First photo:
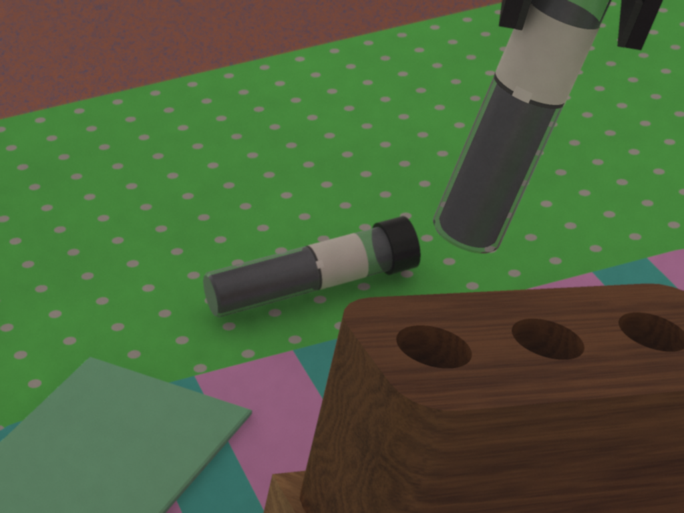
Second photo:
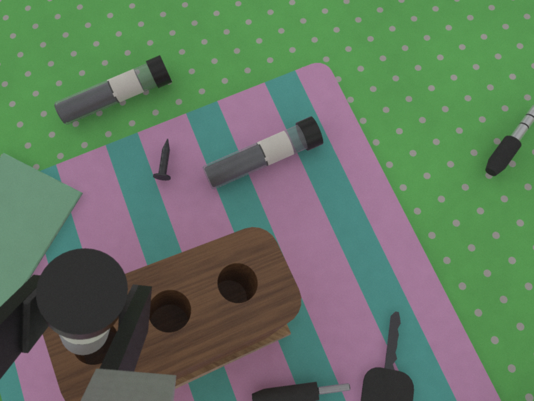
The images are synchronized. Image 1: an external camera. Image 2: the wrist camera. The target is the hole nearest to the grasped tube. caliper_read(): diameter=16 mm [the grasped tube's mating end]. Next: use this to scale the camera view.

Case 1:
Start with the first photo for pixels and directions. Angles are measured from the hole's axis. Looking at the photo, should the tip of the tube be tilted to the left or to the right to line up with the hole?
To the right.
